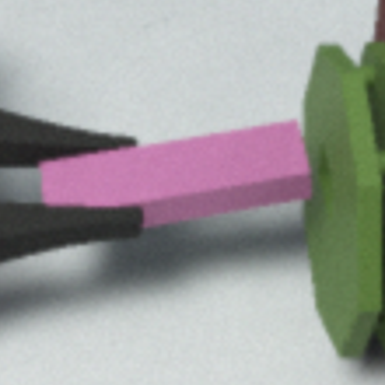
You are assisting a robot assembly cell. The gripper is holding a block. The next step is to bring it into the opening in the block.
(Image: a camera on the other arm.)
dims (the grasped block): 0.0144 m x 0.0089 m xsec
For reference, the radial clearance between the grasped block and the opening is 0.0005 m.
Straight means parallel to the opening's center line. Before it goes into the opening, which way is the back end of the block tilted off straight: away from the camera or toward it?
The back end is tilted 6° away from the camera.
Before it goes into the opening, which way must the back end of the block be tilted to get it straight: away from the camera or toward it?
The back end must be tilted 6° toward the camera.
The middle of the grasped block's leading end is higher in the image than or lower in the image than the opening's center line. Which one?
Higher
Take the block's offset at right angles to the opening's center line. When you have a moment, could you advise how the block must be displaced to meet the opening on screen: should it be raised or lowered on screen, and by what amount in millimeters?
Lowered, 5 mm
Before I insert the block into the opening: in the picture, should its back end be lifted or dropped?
Lifted
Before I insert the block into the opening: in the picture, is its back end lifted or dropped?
Dropped
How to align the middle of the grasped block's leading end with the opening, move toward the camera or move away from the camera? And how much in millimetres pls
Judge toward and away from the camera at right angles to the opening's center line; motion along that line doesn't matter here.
Hard to tell from this view: probably between 11 mm toward and 6 mm away. I'd look again from closer, or from another side.
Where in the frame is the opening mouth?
[326, 180]
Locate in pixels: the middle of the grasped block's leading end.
[305, 158]
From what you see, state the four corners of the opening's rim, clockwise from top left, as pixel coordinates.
[321, 139], [334, 187], [330, 223], [318, 174]
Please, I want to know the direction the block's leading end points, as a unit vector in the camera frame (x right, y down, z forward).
[0.99, -0.17, 0.02]
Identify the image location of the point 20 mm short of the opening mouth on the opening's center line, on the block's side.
[231, 184]
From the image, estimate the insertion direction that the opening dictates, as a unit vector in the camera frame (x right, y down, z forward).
[0.99, -0.02, 0.10]
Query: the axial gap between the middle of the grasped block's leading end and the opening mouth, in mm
4
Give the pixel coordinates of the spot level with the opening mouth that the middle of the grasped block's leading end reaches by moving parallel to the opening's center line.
[323, 157]
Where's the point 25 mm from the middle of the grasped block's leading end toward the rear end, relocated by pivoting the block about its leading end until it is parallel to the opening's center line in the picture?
[187, 162]
